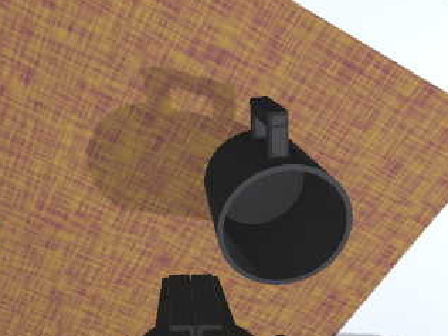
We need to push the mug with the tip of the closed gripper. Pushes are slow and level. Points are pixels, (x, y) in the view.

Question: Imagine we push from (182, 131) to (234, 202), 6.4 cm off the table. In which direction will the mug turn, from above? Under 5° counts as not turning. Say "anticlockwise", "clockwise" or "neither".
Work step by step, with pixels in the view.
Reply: In the view, it goes mostly down.
The center of mass is at (265, 189). Projected to the push's height, it's at (275, 205).
The push's line passes left of the center of mass.
Pushing down, left of the center of mass, turns it counterclockwise.
Answer: anticlockwise
